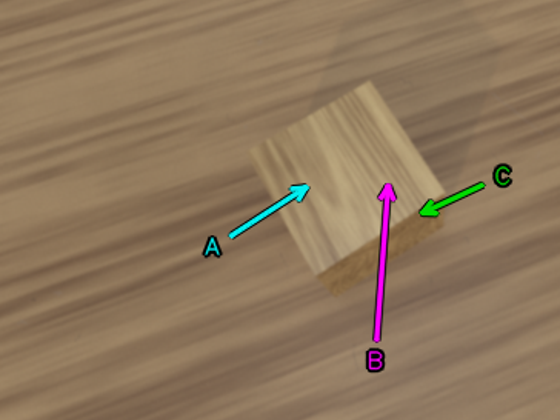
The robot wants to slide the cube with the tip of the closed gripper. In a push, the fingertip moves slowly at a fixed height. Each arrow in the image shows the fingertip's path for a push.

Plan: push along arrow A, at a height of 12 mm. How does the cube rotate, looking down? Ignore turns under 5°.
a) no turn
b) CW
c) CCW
b
